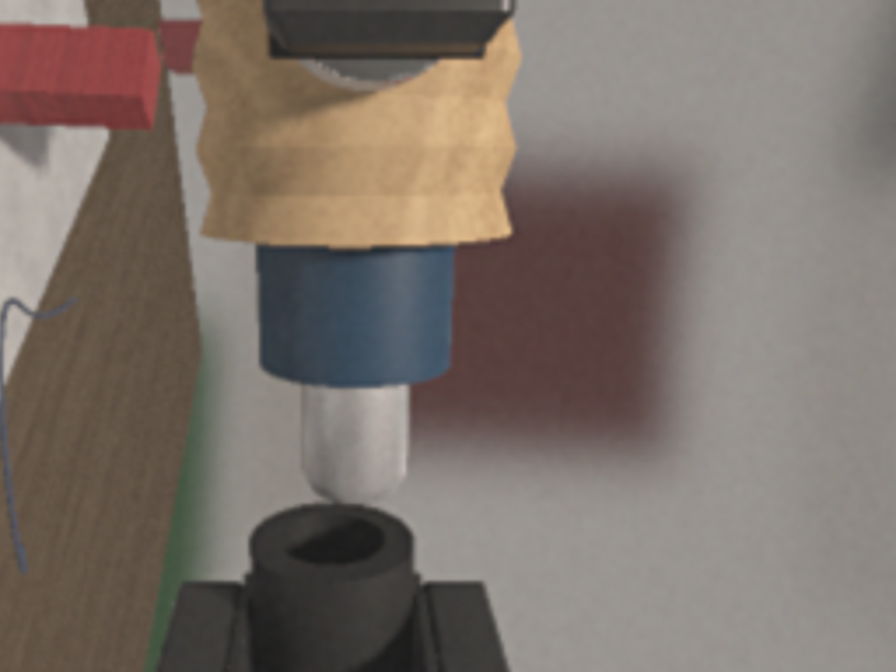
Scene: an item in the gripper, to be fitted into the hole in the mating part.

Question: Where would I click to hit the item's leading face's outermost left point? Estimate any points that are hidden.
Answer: (311, 485)

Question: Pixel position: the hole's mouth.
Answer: (331, 537)

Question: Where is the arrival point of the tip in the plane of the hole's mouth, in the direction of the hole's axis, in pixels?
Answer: (353, 536)

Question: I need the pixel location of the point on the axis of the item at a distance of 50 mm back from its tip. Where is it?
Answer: (354, 108)

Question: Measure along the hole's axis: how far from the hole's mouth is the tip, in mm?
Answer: 7.9 mm

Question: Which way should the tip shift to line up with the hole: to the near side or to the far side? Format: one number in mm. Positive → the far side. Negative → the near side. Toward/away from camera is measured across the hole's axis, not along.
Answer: -0.5

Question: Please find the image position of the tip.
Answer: (354, 485)

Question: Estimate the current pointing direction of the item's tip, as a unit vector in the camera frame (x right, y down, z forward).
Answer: [0.01, 0.96, 0.27]

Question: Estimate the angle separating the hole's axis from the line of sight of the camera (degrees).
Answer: 61.9°

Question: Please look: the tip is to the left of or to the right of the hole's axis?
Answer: right

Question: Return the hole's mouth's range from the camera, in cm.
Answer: 10.9 cm
